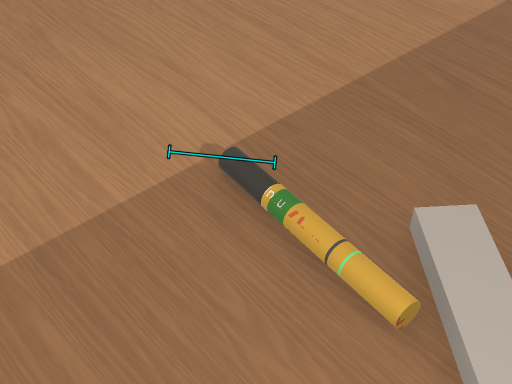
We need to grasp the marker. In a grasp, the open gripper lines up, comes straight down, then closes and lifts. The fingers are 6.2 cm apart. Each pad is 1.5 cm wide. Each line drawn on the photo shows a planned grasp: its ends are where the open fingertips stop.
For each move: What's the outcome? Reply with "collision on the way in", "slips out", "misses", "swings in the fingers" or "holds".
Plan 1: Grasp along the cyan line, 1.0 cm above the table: slips out
